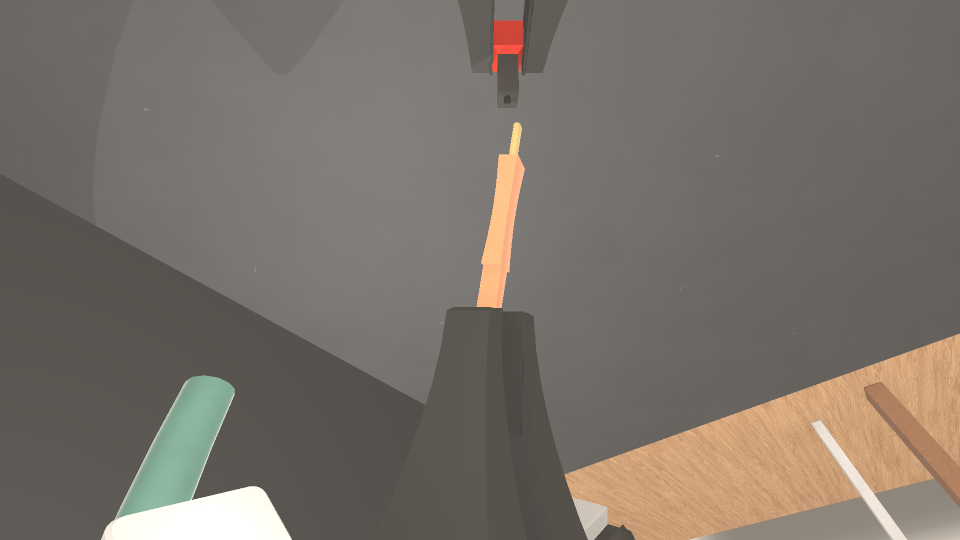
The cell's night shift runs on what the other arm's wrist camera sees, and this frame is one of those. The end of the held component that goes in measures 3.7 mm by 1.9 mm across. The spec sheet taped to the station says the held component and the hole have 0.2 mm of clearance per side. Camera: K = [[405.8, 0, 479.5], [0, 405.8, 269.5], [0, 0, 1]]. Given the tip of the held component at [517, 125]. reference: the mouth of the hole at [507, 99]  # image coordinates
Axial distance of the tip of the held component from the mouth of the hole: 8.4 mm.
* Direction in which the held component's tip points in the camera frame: [0.16, -0.97, 0.19]
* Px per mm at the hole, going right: 3.5
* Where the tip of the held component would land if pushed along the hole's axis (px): [517, 100]

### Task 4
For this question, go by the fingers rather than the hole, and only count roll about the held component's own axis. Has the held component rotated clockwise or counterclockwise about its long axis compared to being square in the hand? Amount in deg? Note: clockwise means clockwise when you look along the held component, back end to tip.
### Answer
Unclear from this view: somewhere between 27° clockwise and 2° counterclockwise. A closer look or another angle would help.

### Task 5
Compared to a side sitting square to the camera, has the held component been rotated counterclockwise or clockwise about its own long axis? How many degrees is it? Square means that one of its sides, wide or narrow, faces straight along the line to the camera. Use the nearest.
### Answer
Hard to tell from this view: somewhere between 13° counterclockwise and 43° counterclockwise. A closer look or another angle would help.

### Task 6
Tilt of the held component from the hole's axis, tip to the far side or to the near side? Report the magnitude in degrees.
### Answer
1° to the near side

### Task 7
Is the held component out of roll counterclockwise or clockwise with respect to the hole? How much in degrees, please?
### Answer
Unclear from this view: probably between 15° counterclockwise and 44° counterclockwise. A closer look or another angle would help.

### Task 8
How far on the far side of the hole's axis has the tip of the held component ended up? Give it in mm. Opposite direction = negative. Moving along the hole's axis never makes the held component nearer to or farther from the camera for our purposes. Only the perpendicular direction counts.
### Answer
0.3
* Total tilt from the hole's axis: 9°
